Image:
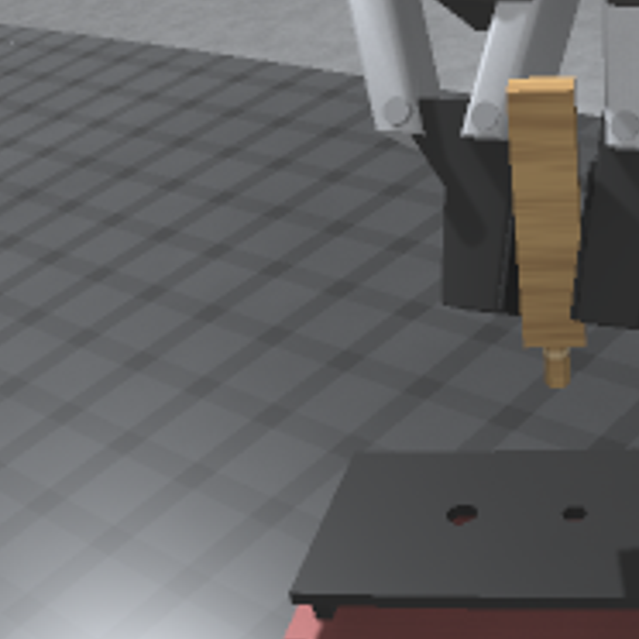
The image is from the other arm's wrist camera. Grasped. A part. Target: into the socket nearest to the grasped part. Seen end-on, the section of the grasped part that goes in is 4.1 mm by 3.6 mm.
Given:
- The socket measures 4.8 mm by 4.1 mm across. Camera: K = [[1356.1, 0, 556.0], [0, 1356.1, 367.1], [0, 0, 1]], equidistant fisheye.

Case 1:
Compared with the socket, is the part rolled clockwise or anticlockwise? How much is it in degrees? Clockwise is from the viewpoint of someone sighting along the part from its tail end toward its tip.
Can't tell exactly from this view: somewhere between 17° clockwise and 41° anticlockwise. I'd look again from closer, or from another side.

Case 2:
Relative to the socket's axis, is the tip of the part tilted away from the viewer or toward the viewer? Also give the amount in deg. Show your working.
If it were straight, the part would be seen about 61° from end-on
It's seen about 60° from end-on
Its tail end leans 61 - 60 = 1° toward the viewer, so its tip points away from the viewer
Answer: 1° away

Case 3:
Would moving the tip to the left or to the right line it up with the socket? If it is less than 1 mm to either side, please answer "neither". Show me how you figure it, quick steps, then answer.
Tip at (558, 383), socket at (574, 513)
Gap along the axis ≈ 25.2 mm
Pushed straight in, it lands at (572, 510)
Its miss has a component of 2.3 px to the left
Scale that way ≈ 5.83 px/mm
Offset = 2.3 / 5.83 = 0.4 mm
Answer: neither

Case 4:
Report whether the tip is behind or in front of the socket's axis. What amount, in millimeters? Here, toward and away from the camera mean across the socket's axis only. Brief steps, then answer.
Tip at (558, 383), socket at (574, 513)
Gap along the axis ≈ 25.2 mm
Pushed straight in, it lands at (572, 510)
Its miss has a component of 3.3 px away from the viewer
Scale that way ≈ 3.3 px/mm
Offset = 3.3 / 3.3 = 1.0 mm
Answer: 1.0 mm behind

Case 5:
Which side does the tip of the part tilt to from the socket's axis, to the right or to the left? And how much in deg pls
3° left

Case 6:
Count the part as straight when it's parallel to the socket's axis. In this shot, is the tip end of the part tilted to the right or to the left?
It's tilted to the left.
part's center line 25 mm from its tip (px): (550, 242)
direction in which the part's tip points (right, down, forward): [0.05, 0.87, 0.50]
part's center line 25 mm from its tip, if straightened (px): (542, 242)
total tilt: 3°
